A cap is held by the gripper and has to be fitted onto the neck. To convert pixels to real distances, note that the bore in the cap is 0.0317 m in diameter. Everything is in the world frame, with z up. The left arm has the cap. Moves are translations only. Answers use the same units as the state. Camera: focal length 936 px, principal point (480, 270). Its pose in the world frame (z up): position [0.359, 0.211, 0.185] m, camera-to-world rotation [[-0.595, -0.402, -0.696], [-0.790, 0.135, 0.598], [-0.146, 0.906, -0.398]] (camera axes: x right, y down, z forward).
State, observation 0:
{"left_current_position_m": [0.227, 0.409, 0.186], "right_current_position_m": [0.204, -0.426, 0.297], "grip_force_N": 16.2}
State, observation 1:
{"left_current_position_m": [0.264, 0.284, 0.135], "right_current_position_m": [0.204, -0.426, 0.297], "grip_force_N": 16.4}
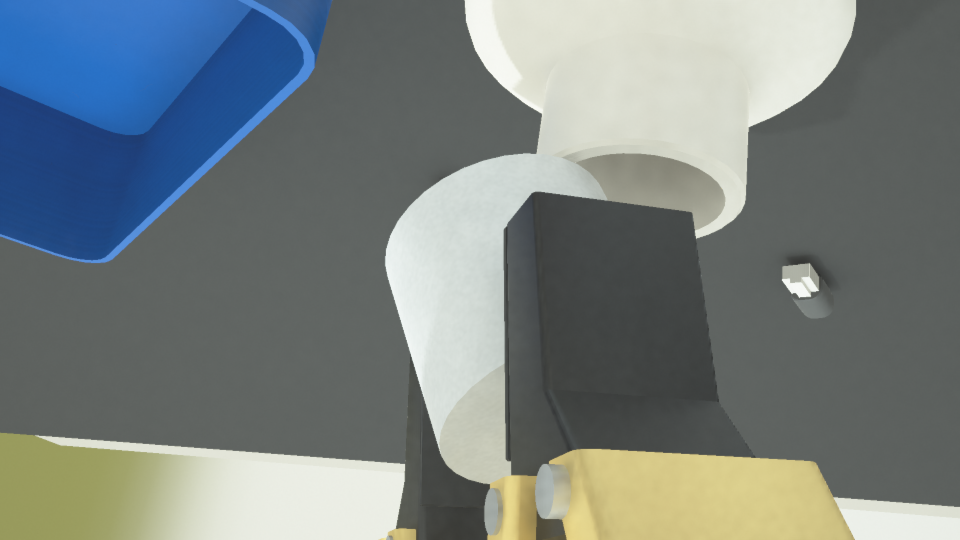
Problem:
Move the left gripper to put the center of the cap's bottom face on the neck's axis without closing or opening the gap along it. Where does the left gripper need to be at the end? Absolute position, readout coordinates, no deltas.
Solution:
[0.254, 0.267, 0.135]
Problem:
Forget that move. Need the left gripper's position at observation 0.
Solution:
[0.227, 0.409, 0.186]
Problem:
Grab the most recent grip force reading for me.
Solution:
16.4 N
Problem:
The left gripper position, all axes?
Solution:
[0.264, 0.284, 0.135]
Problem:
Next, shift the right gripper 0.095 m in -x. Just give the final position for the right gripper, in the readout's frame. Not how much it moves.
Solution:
[0.109, -0.426, 0.297]
